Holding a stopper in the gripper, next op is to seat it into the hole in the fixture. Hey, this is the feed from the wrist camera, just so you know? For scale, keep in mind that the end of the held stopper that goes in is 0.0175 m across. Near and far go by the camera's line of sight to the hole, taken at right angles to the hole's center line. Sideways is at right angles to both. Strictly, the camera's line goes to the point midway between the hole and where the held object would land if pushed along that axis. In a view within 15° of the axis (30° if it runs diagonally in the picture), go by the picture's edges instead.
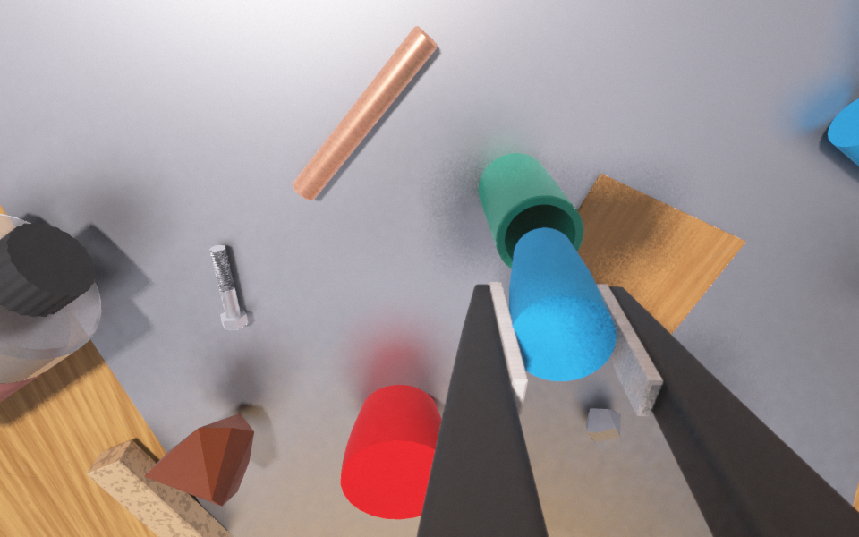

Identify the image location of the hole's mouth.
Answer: (540, 237)

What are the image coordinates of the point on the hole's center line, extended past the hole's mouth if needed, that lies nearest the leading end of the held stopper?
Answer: (547, 252)

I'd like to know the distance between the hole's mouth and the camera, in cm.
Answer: 13.3 cm

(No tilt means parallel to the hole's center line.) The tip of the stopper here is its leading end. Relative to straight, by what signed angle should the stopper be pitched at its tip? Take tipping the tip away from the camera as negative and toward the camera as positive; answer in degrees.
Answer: +4°

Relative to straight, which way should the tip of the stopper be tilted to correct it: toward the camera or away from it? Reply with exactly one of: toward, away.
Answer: toward

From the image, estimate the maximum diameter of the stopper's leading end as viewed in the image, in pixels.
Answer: 60 px

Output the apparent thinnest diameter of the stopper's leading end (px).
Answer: 52 px

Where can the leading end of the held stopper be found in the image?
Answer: (543, 254)

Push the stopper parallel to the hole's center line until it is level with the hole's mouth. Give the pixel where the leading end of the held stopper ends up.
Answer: (535, 240)

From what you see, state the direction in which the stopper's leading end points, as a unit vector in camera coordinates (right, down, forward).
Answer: [0.10, -0.46, 0.89]

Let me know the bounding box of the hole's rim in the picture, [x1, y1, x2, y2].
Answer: [504, 204, 575, 269]
